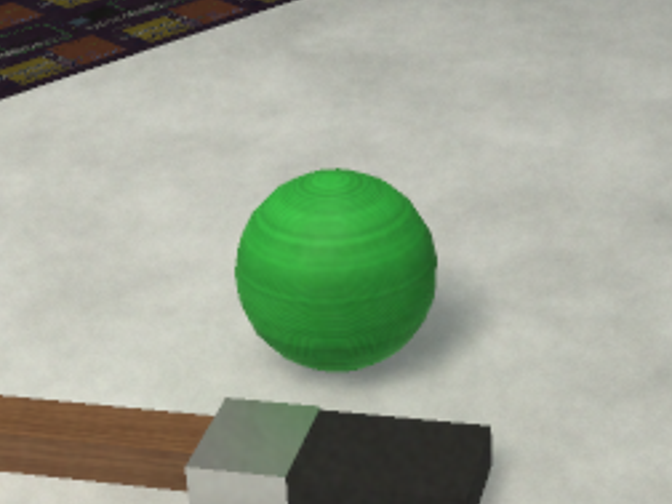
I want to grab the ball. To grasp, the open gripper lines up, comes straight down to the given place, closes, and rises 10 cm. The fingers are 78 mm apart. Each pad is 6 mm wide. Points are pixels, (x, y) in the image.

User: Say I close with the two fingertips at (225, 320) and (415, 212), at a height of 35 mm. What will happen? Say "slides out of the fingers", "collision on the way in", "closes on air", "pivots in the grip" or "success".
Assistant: success
